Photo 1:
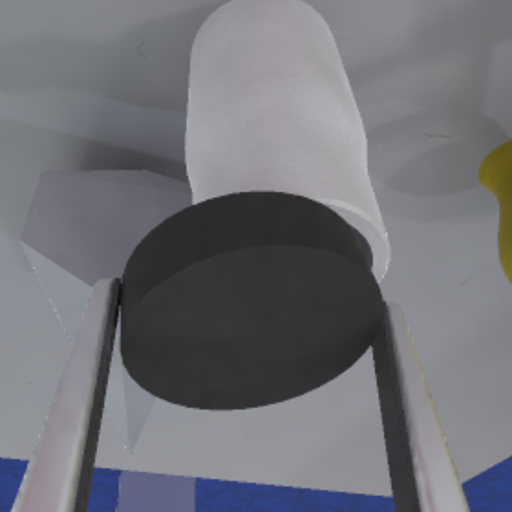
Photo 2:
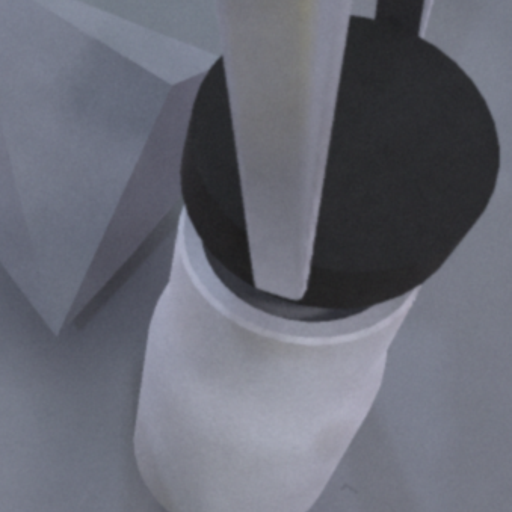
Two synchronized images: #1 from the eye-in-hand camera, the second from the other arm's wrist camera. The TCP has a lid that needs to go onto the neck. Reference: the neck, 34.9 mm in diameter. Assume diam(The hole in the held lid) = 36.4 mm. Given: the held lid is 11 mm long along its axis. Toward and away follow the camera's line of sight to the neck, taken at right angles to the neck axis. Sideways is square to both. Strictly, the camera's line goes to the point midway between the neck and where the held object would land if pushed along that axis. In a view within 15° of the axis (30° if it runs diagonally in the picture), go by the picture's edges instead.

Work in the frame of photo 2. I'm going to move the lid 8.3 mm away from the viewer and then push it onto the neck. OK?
No. That move goes the wrong way. Tilt the lid's back end 4° to the left and 7° away from the viewer, pivoting on its leading end. Move the lid 8.3 mm toward the viewer. Then push it straight on.
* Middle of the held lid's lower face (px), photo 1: (244, 283)
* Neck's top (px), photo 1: (290, 270)
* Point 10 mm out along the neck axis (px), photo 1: (297, 319)
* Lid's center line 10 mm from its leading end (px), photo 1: (254, 331)
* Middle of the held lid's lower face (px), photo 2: (321, 181)
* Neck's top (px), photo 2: (302, 236)
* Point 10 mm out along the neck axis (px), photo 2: (317, 192)
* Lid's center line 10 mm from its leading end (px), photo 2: (340, 141)
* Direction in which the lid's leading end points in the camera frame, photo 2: [0.02, 0.38, 0.92]
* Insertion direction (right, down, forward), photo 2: [0.04, 0.50, 0.87]
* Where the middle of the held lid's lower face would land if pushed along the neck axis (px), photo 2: (317, 193)
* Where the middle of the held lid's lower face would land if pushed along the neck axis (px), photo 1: (243, 270)
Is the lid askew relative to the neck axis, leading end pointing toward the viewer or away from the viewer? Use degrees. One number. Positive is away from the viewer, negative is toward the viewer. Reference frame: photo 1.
3
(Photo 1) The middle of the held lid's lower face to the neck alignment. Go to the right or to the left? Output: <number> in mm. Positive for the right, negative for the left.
8.2
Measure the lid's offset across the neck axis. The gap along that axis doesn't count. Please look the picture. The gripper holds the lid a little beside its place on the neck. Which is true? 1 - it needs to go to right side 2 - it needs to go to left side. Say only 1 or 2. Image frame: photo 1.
1
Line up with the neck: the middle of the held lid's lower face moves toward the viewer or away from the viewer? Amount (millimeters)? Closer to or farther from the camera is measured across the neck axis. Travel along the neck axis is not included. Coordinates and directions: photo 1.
Away, 1.3 mm
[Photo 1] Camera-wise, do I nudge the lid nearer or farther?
farther
